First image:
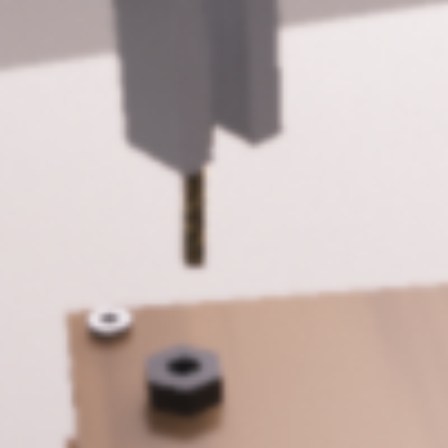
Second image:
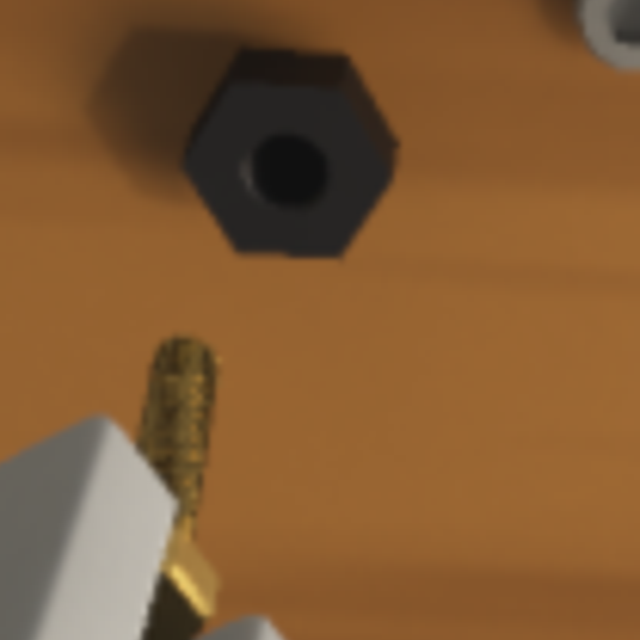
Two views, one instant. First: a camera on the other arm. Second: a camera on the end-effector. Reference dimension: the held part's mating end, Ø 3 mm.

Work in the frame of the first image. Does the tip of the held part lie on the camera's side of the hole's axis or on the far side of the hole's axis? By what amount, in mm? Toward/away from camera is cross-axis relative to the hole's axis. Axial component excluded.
3 mm to the camera's side

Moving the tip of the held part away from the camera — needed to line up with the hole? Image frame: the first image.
yes

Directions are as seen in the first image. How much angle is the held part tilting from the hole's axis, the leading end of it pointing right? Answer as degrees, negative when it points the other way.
-2

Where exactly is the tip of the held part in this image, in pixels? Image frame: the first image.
(194, 263)

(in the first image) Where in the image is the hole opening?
(183, 366)

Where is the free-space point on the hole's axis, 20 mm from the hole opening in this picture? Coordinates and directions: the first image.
(176, 220)

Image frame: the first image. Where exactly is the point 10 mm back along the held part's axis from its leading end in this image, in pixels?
(194, 186)

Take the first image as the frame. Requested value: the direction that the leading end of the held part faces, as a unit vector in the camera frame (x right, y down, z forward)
[-0.04, 0.80, 0.59]

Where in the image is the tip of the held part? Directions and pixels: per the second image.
(186, 362)

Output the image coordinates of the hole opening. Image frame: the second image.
(287, 173)

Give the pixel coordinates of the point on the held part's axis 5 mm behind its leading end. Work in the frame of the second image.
(175, 426)

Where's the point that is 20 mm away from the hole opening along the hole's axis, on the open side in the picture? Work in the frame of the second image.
(242, 381)

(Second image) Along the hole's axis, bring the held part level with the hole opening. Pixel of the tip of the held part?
(227, 201)

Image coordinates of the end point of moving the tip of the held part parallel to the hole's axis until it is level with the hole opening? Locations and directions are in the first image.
(199, 378)
